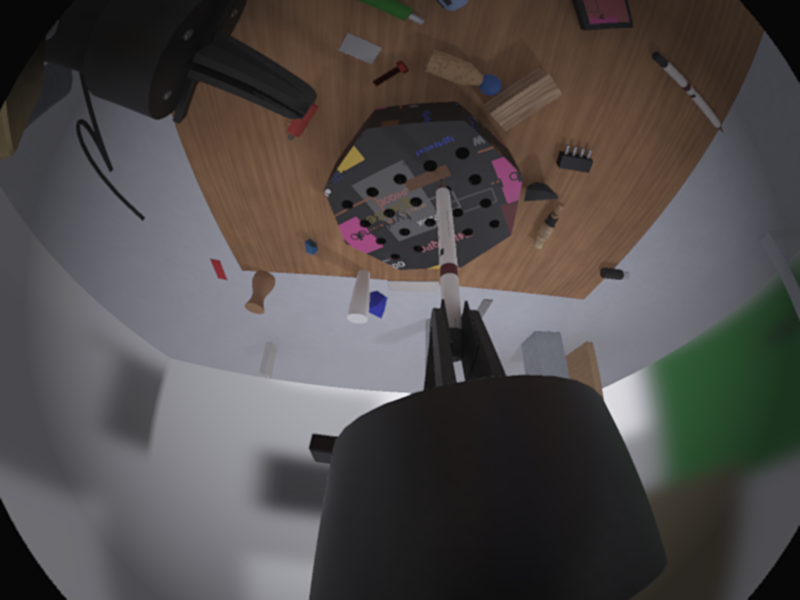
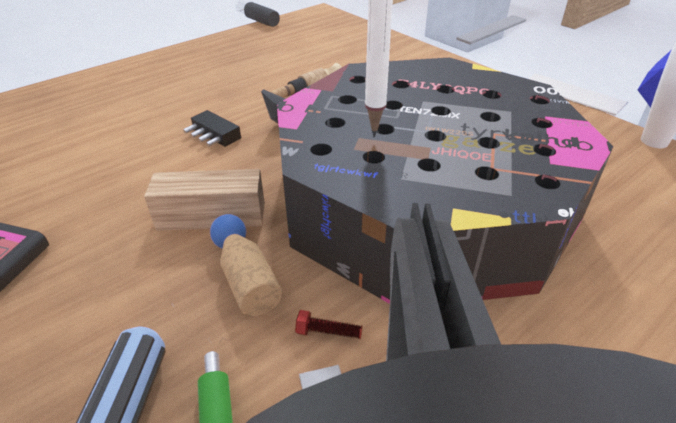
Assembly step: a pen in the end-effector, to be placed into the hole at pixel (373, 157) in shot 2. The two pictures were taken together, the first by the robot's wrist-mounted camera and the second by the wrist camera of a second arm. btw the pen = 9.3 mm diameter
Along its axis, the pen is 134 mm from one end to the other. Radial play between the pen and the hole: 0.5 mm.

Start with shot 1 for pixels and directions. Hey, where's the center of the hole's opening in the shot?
x=430, y=166
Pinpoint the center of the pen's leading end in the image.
x=441, y=179
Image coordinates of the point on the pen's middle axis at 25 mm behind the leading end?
x=443, y=199
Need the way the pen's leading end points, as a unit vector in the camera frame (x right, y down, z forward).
[0.04, -0.85, 0.52]
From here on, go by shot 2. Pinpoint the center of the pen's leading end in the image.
x=374, y=136
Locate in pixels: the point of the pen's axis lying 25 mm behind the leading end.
x=376, y=87
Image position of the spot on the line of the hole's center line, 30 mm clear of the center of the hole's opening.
x=376, y=96
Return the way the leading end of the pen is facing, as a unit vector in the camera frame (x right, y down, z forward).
[0.01, 0.76, 0.65]
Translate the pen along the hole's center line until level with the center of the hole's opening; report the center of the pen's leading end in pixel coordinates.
x=373, y=141
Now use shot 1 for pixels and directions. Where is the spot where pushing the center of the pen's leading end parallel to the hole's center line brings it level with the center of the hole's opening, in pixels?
x=441, y=177
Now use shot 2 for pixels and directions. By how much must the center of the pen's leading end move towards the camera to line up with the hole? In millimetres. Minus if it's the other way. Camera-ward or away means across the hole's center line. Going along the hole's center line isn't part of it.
12.7
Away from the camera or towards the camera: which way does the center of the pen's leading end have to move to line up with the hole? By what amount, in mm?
Towards, 12.7 mm
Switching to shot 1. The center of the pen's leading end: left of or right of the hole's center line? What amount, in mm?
Right, 7.1 mm
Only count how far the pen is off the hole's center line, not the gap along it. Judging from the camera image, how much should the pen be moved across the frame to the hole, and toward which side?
7.1 mm toward the left
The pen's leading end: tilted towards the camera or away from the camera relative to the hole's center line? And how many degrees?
0 degrees
